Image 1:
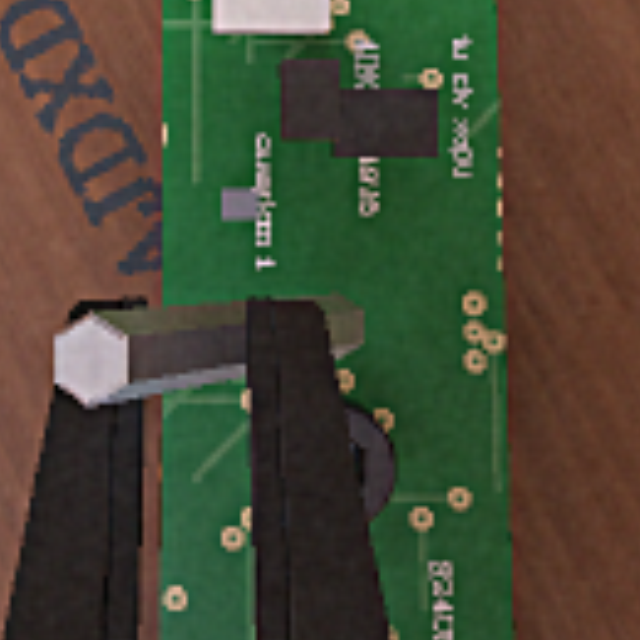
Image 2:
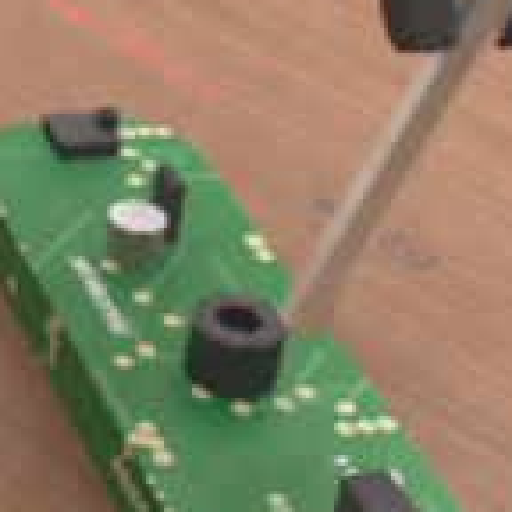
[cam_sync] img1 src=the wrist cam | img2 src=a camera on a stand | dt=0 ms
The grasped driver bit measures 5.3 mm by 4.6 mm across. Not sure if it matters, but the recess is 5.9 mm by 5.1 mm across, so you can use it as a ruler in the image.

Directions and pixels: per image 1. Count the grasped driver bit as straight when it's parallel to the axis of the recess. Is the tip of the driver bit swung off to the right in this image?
Yes.

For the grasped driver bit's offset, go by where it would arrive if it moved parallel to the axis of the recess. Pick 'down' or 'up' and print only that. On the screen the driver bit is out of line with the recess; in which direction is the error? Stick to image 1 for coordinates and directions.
up

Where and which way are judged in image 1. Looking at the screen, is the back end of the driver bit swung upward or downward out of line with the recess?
upward

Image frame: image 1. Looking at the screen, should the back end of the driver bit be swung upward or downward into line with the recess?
downward

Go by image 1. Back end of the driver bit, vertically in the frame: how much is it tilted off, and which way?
1.6°, up
